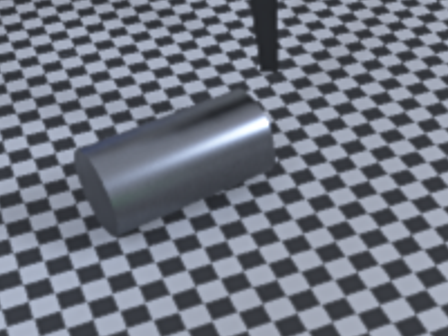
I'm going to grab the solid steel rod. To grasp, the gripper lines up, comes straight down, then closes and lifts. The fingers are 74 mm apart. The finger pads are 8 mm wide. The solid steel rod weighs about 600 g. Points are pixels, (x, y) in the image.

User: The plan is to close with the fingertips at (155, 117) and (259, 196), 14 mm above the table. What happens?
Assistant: It's held firmly, and lifts cleanly.
